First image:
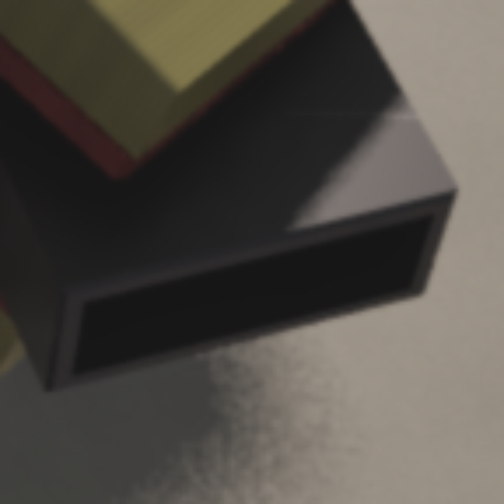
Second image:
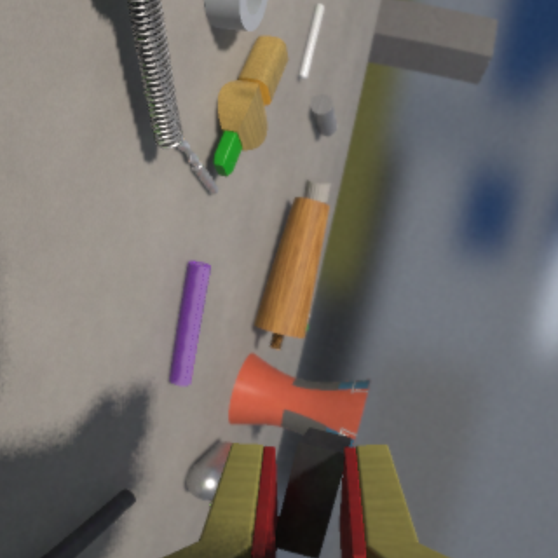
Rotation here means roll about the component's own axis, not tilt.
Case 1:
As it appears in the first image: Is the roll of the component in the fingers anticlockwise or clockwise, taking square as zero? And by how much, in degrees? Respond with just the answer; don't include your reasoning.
13° anticlockwise

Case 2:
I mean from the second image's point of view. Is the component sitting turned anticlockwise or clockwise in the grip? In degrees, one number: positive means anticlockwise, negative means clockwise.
-13
